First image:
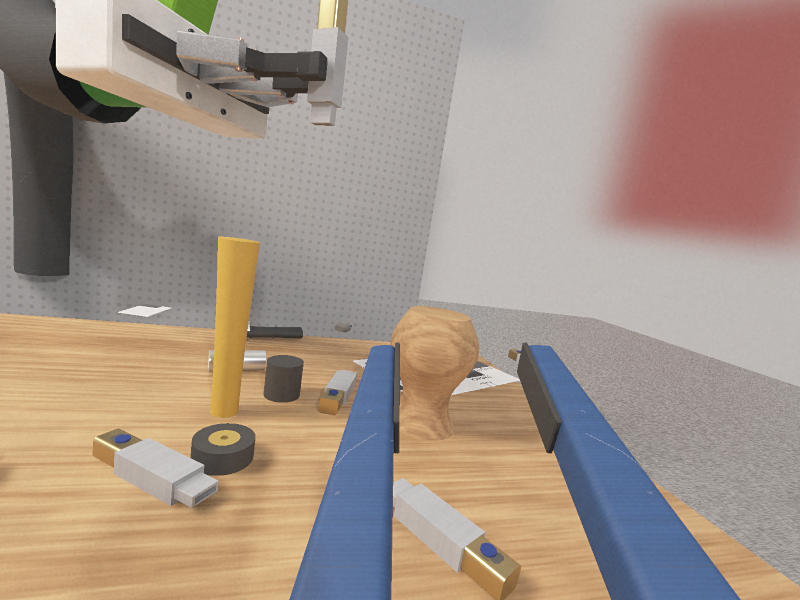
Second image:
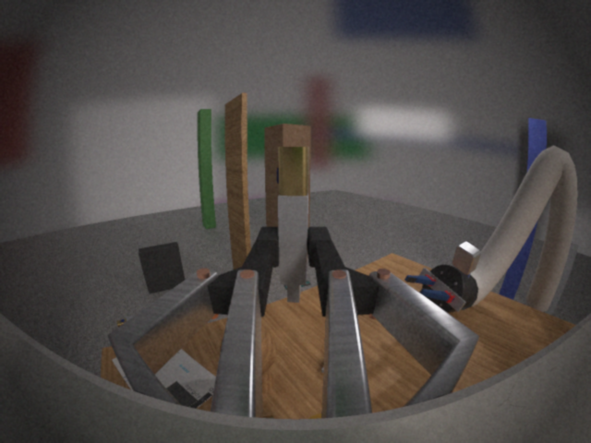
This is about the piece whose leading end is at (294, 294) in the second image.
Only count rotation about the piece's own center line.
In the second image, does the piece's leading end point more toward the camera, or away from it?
away
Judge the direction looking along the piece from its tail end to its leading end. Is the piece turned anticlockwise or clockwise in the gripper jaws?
clockwise
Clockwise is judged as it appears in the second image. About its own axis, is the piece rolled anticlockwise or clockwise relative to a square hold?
clockwise
